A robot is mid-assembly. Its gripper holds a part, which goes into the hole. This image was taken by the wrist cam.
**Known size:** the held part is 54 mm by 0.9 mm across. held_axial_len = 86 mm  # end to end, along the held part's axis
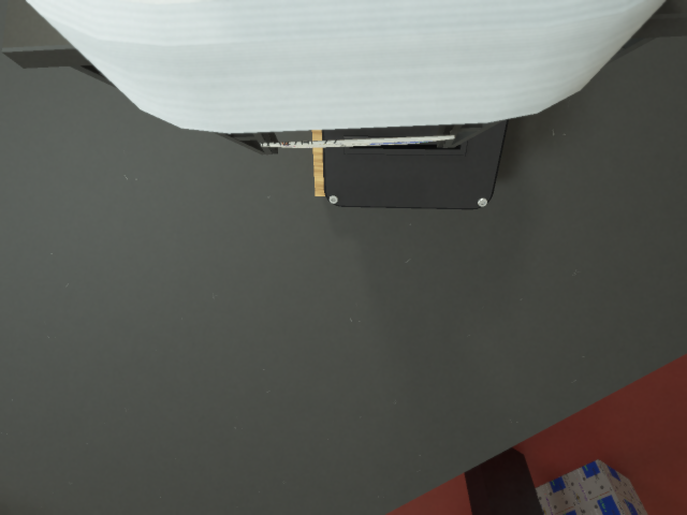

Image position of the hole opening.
(404, 146)

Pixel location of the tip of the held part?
(356, 145)

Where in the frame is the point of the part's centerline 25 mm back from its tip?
(356, 144)

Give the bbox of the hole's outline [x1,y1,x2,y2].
[349, 143, 461, 149]

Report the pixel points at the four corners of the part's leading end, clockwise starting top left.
(304, 146), (410, 142), (410, 143), (304, 148)

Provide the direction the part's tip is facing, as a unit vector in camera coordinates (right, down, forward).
[0.03, -0.26, 0.97]

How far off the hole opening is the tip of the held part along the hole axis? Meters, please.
0.009 m

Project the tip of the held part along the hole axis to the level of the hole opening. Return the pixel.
(357, 139)

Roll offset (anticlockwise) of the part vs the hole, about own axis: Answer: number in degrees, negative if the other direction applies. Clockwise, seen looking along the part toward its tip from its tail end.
+2.6

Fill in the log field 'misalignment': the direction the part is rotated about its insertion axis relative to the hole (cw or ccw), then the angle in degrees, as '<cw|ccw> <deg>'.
ccw 2.6

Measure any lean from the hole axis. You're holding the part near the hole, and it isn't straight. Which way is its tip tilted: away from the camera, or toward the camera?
away

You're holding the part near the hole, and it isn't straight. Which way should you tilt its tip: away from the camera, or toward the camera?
toward

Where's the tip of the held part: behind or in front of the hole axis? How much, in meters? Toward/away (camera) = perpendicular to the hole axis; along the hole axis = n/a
0.005 m in front

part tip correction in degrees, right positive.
3.3

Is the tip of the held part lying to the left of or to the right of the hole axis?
left

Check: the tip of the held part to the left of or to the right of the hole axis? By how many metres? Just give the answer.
0.023 m left
